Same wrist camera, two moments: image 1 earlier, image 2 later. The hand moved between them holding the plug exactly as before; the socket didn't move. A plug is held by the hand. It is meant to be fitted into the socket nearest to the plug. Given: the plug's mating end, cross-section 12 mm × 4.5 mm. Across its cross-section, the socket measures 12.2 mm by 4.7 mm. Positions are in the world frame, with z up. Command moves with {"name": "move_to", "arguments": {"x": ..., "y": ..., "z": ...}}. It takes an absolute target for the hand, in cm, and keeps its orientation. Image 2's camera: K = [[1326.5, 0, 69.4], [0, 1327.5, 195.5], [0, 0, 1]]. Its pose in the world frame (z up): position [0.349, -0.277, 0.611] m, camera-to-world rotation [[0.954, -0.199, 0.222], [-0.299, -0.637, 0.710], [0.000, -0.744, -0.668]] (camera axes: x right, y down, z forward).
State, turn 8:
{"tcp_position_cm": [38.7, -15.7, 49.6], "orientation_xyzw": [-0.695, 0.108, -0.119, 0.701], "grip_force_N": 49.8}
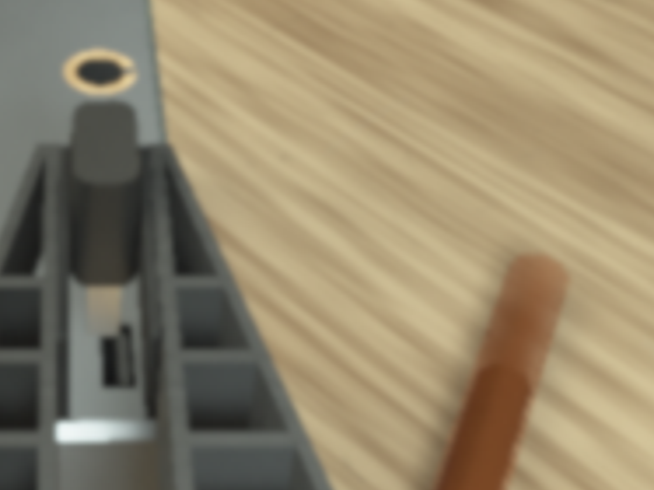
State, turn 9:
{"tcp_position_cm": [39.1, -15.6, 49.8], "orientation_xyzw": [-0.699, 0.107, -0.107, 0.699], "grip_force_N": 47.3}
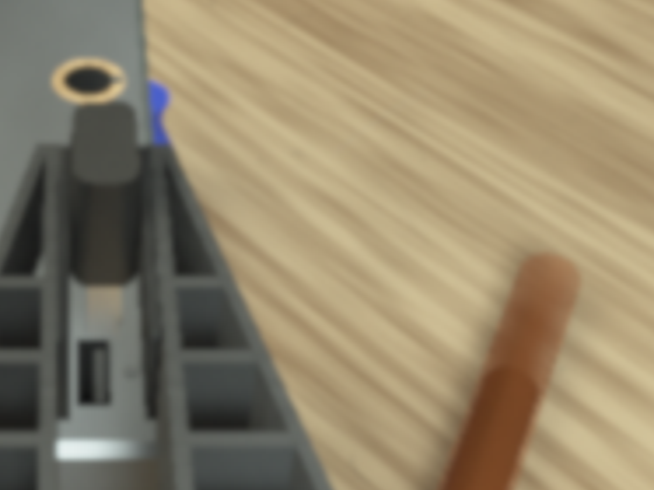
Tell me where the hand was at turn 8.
[38.7, -15.7, 49.6]
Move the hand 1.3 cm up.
{"name": "move_to", "arguments": {"x": 39.1, "y": -15.6, "z": 51.1}}
